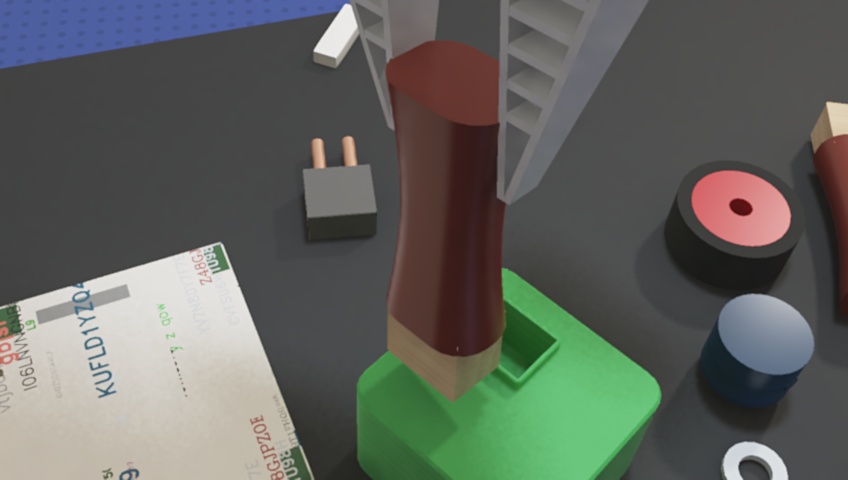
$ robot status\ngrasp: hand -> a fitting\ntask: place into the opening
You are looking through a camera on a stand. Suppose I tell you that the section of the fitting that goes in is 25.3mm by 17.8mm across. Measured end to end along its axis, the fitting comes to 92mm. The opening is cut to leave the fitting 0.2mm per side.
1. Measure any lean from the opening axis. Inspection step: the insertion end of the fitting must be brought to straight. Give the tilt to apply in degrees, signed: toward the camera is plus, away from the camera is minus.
-7.8°

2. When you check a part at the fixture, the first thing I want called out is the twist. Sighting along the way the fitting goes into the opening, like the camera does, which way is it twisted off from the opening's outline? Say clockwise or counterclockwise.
clockwise

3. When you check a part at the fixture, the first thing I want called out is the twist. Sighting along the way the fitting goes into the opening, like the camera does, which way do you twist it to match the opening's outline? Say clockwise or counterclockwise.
counterclockwise

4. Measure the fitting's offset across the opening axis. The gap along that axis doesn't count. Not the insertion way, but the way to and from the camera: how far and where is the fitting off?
17 mm too close to the camera

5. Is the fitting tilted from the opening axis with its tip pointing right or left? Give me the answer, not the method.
right

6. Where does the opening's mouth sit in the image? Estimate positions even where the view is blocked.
[503, 332]

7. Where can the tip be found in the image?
[442, 360]

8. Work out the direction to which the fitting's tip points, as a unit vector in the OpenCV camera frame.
[-0.03, 0.73, 0.69]

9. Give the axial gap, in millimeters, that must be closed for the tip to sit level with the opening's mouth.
7 mm

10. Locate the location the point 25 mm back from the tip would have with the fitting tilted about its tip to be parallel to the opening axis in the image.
[448, 308]

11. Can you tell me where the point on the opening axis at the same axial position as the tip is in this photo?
[506, 318]

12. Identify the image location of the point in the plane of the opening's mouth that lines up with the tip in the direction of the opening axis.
[441, 373]
